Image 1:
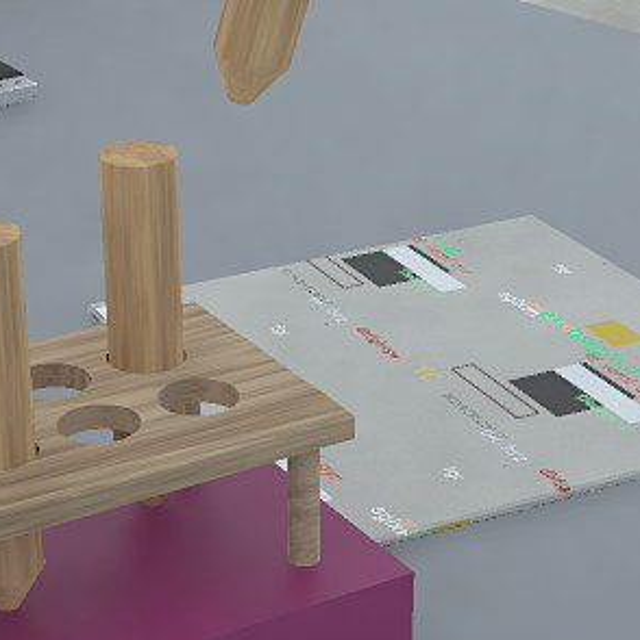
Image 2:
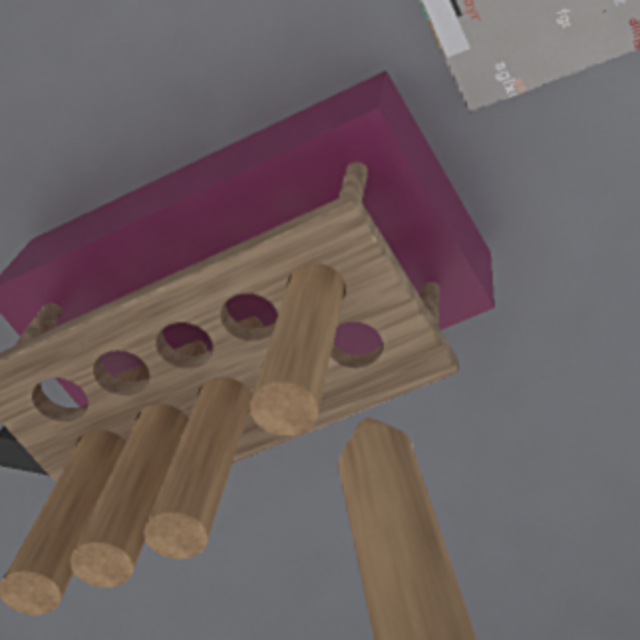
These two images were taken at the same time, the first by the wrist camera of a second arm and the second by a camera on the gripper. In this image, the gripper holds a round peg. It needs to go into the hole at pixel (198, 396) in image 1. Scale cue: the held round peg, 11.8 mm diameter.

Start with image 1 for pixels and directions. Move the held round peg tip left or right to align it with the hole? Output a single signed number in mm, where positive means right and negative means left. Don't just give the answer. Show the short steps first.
Tip at [238, 101], hole at [198, 396]
Gap along the axis ≈ 40.3 mm
Pushed straight in, it lands at [242, 345]
Its miss has a component of 45.1 px right
Scale that way ≈ 6.44 px/mm
Offset = 45.1 / 6.44 = 7.0 mm
Answer: -7.0
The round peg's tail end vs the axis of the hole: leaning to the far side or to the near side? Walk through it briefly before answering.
If it were straight, the round peg would be seen about 72° from end-on
It's seen about 77° from end-on
Its tail end leans 77 - 72 = 5° to the far side, so its tip points to the near side
Answer: Far side
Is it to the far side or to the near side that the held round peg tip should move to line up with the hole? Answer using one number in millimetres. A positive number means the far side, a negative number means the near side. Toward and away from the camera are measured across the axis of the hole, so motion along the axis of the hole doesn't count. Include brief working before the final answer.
Image 1: tip at [238, 101], hole at [198, 396]
Image 2: tip at [367, 426], hole at [354, 345]
Let g be the gap along the axis, d the offset away from image 1's camera, and s the offset to the right in image 1
s ≈ 7.0 mm
In image 1 it looks 44.1 mm out along the axis: 0.89 g + 0.45 d - 0.01 s = 44.1
In image 2 it looks 12.1 mm out along the axis: 0.66 g - 0.75 d - 0.11 s = 12.1
Solving: g = 40.4 mm, d = 18.3 mm
Answer: -18.3
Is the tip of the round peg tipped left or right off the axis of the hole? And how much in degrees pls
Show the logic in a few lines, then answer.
Tip at [238, 101]
10 mm back along its center line: [256, 36]
If it were straight, that would be at [237, 35]
The difference has a component of 19.8 px right
At about 6.79 px/mm, that's 19.8 / 6.79 = 2.9 mm
Its tail end leans asin(2.9 / 10) = 17° that way, so its tip points left
Answer: 17° left
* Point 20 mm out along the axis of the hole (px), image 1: [194, 275]
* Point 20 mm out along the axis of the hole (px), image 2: [342, 415]
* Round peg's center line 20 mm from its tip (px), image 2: [394, 526]
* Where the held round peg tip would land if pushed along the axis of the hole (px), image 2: [387, 277]
